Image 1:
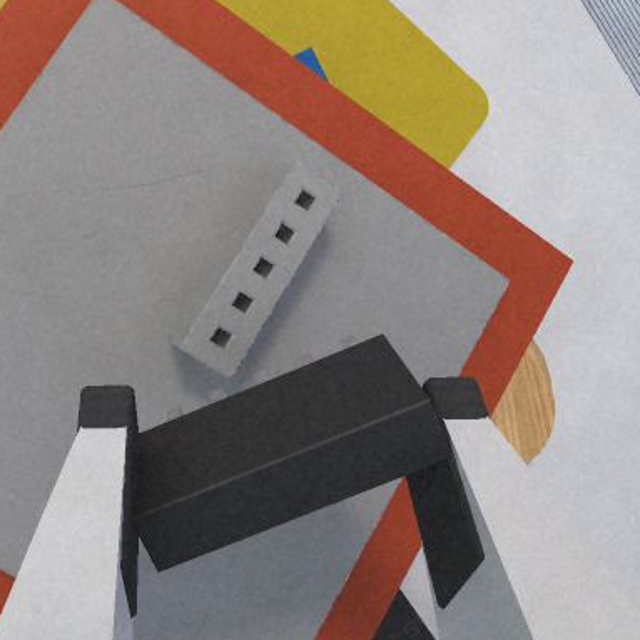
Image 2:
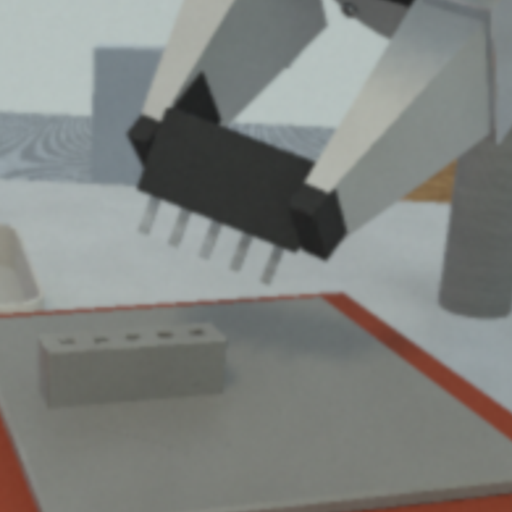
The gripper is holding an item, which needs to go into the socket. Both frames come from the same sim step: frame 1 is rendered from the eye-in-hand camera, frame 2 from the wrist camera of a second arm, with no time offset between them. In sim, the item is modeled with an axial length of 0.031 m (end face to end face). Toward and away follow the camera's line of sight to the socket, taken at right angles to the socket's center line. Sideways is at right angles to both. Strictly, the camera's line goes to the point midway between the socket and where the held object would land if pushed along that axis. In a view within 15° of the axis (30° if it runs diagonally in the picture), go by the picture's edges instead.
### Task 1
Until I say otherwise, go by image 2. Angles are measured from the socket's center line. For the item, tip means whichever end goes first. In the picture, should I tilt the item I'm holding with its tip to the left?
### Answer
No
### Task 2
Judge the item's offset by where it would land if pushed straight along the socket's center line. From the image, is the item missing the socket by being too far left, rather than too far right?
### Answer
No
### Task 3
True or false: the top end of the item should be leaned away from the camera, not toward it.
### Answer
False
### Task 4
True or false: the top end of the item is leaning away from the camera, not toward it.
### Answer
True
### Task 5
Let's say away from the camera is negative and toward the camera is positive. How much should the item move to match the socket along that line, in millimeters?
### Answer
+10.4 mm
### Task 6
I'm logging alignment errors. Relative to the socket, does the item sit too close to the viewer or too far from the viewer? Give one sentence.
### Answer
It sits too far from the viewer.
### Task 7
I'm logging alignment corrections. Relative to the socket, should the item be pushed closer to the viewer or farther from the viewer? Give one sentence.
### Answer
It should be pushed closer to the viewer.
